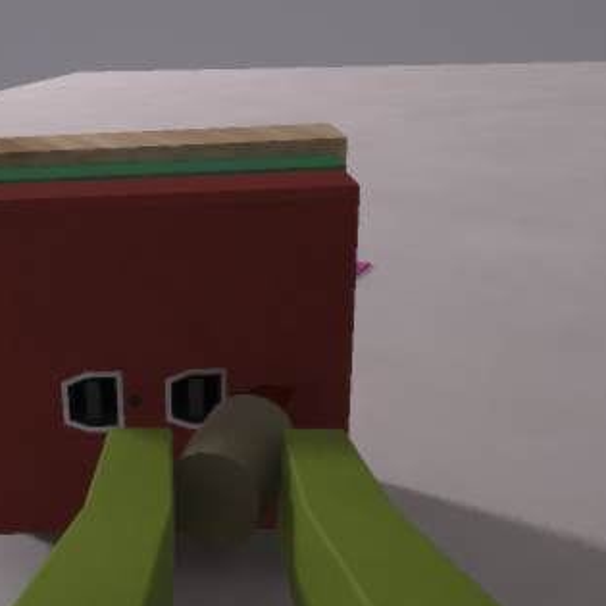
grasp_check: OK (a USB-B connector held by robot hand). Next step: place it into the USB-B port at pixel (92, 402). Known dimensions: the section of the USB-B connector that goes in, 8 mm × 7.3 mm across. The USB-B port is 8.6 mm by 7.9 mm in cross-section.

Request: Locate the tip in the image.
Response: [272, 407]
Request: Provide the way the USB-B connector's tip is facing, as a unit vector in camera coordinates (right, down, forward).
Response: [0.39, -0.37, 0.84]
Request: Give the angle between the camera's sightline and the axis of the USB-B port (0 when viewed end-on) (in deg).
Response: 24
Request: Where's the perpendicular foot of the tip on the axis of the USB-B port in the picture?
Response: [92, 408]
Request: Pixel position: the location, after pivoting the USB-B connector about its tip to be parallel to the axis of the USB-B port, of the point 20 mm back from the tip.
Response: [288, 466]
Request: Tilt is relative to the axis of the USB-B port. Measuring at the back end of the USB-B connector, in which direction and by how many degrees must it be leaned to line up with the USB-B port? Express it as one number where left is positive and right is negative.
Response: -21°
